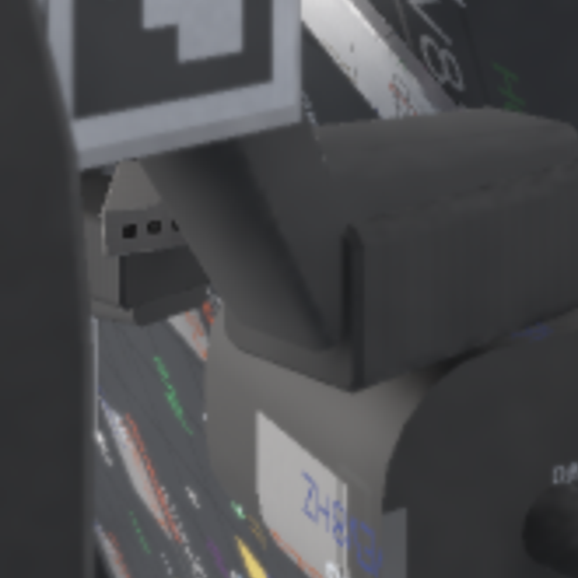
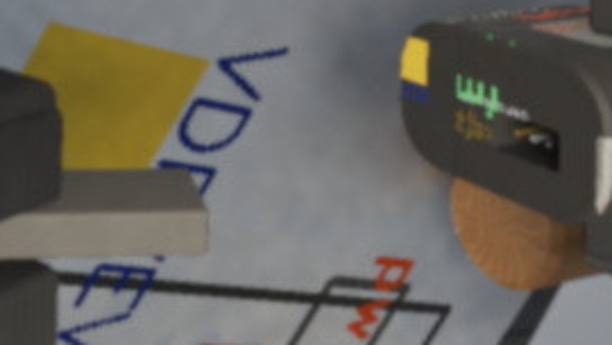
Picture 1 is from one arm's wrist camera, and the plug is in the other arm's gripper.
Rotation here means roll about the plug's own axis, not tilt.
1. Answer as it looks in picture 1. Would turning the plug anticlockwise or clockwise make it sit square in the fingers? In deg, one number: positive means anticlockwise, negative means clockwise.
-5
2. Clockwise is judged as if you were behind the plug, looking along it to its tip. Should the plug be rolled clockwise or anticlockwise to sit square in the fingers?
anticlockwise
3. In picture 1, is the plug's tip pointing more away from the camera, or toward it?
toward
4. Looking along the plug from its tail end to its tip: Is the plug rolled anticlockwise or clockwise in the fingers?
clockwise
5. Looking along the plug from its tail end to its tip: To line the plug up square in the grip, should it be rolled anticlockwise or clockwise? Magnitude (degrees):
anticlockwise, 5°
